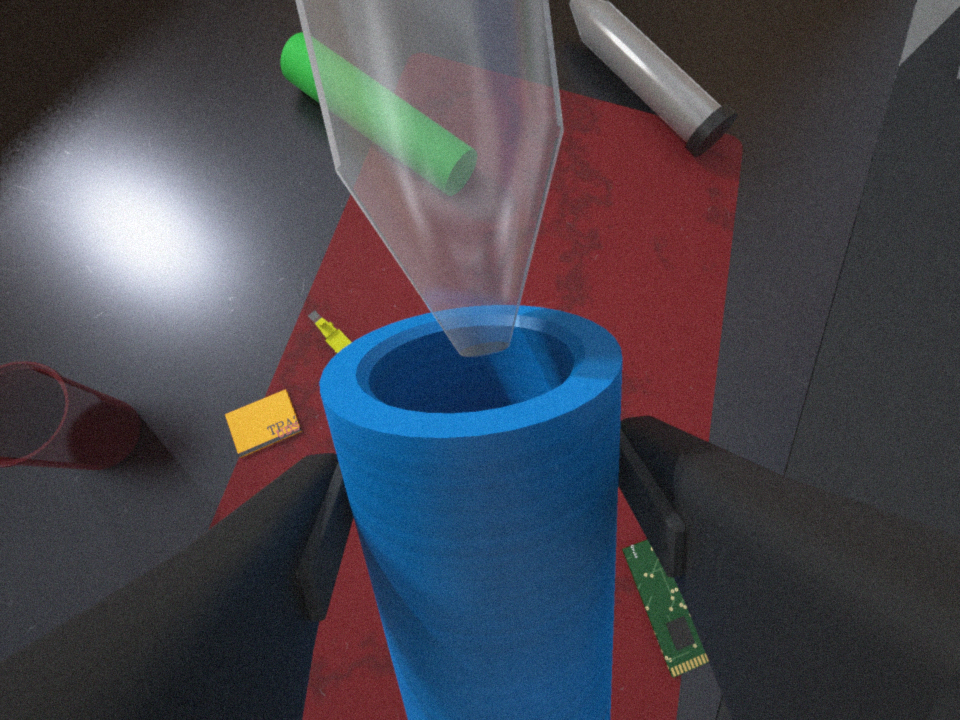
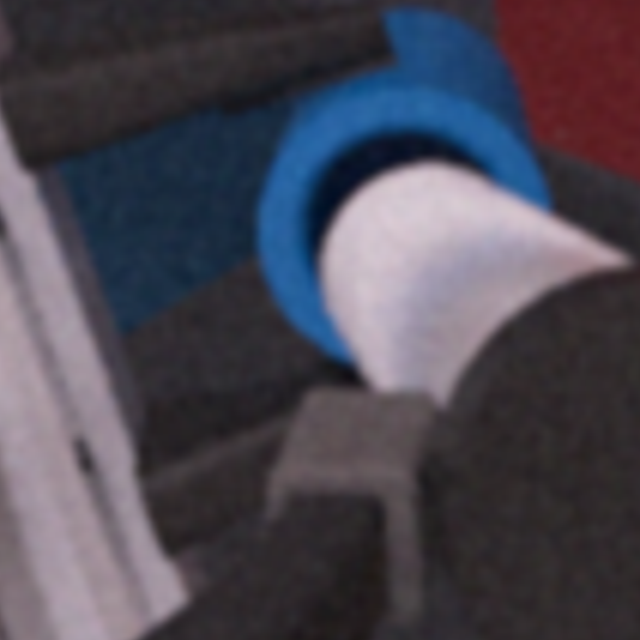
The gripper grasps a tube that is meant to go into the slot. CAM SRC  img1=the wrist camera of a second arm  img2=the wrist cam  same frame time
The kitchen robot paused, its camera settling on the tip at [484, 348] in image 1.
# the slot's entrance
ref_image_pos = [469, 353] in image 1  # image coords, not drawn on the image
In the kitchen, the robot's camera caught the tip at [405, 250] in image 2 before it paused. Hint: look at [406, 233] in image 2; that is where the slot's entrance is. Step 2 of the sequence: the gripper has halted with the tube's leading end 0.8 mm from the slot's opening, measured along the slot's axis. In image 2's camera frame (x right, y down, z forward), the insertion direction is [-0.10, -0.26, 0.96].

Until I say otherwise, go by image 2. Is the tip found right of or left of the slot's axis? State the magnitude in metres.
Left, 0.0002 m
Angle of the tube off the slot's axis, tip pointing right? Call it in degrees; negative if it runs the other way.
-9
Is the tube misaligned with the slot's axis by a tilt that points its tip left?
Yes
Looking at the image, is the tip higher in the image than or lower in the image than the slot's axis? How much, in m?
Lower, 0.0021 m
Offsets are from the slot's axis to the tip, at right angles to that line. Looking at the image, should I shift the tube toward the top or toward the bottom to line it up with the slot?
Shift it toward the top of the image.
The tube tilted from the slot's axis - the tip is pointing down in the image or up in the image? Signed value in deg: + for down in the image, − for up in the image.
+6
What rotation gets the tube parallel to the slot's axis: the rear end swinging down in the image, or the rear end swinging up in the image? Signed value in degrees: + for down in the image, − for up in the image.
+6
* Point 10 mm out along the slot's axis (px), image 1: [461, 280]
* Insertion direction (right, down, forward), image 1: [0.09, 0.90, 0.42]
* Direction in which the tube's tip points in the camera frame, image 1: [0.17, 0.95, 0.26]
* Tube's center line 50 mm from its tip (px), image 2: [466, 307]
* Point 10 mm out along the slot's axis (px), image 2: [405, 251]
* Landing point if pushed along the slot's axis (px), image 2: [405, 248]
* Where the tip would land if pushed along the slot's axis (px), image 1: [484, 354]
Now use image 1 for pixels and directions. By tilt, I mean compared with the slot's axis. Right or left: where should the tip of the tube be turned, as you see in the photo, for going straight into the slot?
left
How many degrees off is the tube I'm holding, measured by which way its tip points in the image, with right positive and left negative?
4°
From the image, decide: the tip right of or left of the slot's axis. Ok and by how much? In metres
Right, 0.0020 m
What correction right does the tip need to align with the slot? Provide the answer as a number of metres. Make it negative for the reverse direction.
-0.0020
